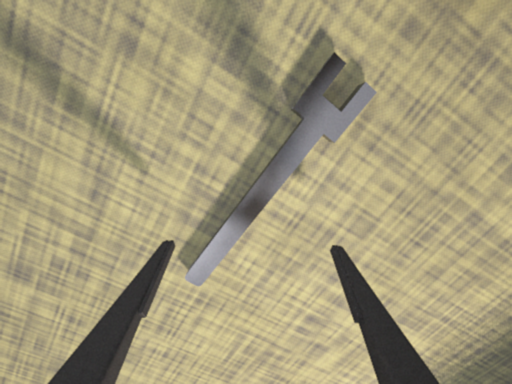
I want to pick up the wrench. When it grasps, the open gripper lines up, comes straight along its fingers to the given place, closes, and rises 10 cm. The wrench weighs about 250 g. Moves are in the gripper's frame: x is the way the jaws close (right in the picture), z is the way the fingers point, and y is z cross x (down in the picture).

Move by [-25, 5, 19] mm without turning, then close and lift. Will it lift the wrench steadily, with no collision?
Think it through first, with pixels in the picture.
Open fingertips: [151, 224] and [288, 228]
Their height above the table: 8 mm
Way in: clear.
The fingers overlap it by 2 mm from their tips.
They meet a corner or a slope.
That's too steep for friction to hold.
Answer: No

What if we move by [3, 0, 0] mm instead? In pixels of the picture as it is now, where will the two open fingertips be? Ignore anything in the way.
[179, 243] and [335, 247]

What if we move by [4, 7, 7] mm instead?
[186, 240] and [331, 244]

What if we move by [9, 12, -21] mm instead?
[182, 283] and [349, 287]

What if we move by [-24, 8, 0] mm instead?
[143, 249] and [293, 253]

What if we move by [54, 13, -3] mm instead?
[256, 261] and [404, 265]

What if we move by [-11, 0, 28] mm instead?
[173, 212] and [305, 216]
